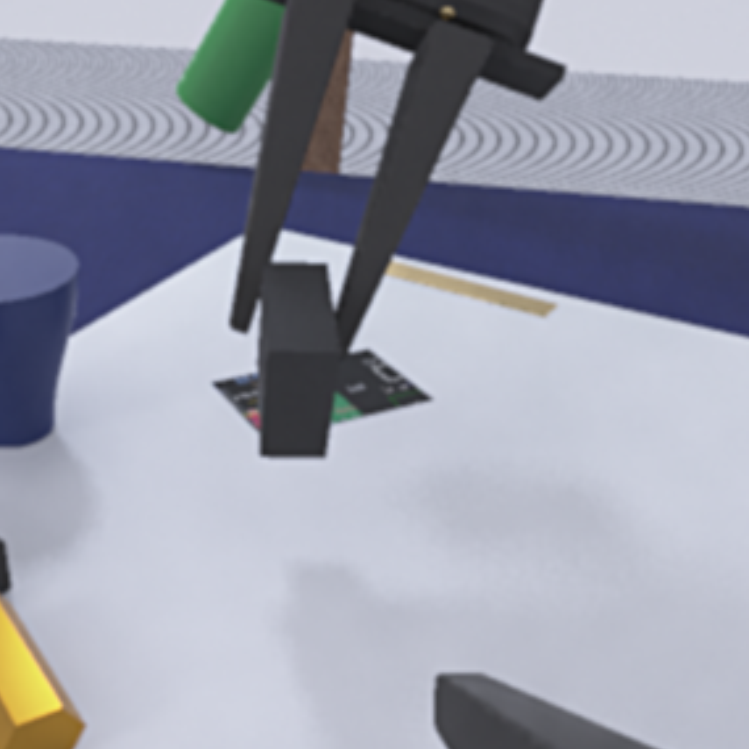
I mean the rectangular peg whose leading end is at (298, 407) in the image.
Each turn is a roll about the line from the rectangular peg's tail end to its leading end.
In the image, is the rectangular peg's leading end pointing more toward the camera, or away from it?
Toward
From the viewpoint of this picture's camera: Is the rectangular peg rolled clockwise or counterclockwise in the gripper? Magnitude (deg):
Counterclockwise, 15°
